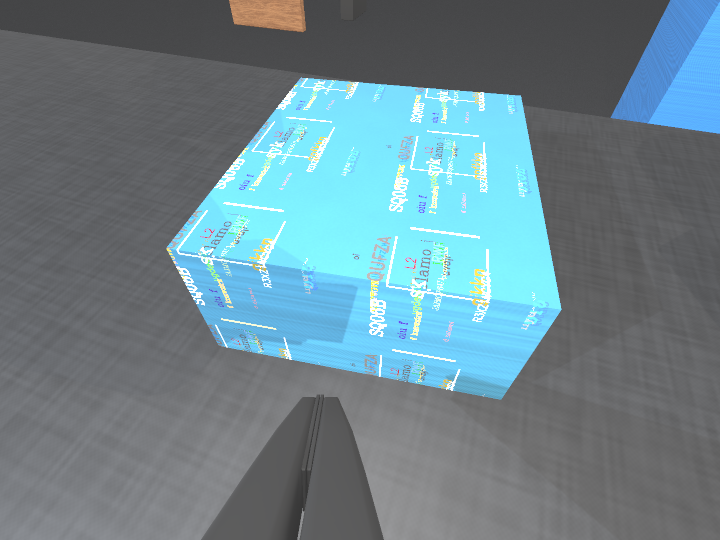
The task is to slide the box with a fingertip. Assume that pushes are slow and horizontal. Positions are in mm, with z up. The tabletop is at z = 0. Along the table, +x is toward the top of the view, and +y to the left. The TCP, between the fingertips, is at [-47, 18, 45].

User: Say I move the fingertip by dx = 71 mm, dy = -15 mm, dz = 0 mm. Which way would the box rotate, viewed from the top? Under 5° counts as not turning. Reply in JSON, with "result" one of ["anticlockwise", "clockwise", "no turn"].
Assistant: {"result": "no turn"}

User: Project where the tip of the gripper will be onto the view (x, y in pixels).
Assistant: [371, 228]

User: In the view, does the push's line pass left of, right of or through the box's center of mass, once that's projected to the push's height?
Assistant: Through it

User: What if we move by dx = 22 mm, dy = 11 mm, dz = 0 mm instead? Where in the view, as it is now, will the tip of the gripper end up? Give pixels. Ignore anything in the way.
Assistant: [290, 338]

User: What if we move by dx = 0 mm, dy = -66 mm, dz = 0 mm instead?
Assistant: [575, 410]
